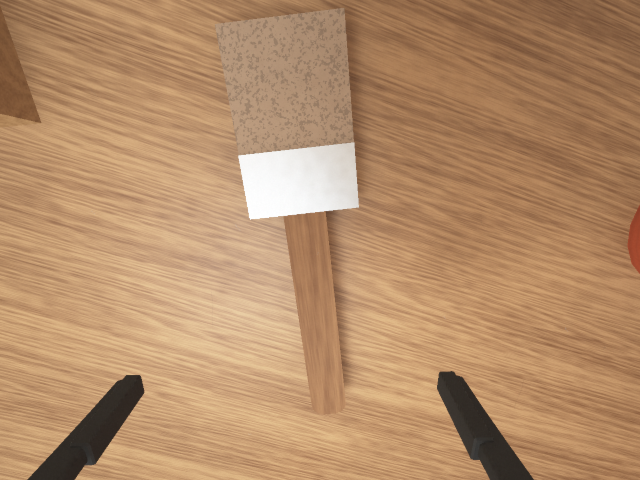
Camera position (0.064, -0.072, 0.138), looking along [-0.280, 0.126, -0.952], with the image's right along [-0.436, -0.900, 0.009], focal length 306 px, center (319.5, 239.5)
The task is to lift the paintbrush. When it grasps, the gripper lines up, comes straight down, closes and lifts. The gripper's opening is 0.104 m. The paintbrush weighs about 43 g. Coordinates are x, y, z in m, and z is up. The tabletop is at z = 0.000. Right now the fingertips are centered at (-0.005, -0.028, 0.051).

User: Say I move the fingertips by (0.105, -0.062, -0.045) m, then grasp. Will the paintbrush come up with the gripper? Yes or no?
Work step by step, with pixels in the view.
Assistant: Open fingertips: (179, 26) and (458, 25)
Their height above the table: 0.006 m
Way in: clear.
The fingers overlap it by 0.006 m from their tips.
Width at the pads: 0.045 m
Once gripped, the pads press on it head-on.
Weight: about 43 g
Center of mass: (305, 212), 0.071 m horizontally from the middle of where it's gripped
The pads can hold that.
Answer: Yes

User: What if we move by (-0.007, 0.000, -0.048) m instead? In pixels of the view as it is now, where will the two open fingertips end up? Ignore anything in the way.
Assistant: (203, 322) and (406, 320)

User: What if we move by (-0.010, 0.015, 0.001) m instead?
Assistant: (125, 420) and (408, 416)
